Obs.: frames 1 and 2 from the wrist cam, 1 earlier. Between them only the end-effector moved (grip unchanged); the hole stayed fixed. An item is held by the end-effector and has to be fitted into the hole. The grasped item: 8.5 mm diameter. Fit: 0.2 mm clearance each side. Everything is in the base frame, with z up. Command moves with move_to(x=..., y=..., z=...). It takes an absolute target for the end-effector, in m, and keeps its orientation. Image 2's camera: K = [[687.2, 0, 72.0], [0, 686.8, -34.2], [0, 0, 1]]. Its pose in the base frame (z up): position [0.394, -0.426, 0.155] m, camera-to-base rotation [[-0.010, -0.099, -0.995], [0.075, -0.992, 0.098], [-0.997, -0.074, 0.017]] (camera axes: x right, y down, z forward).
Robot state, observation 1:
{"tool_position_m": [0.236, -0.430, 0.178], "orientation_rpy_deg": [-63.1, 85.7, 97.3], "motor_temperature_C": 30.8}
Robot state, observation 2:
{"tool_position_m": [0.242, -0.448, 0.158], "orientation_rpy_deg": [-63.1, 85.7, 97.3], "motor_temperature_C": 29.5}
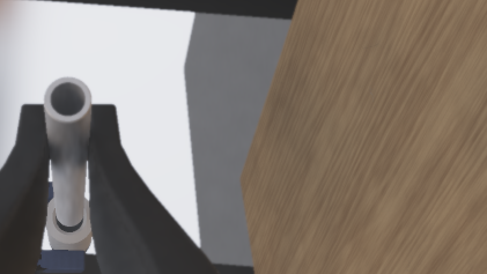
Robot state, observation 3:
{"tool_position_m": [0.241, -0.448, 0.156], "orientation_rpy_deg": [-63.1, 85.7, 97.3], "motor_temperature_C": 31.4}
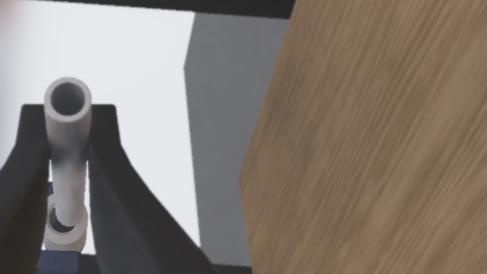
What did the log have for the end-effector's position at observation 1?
[0.236, -0.430, 0.178]
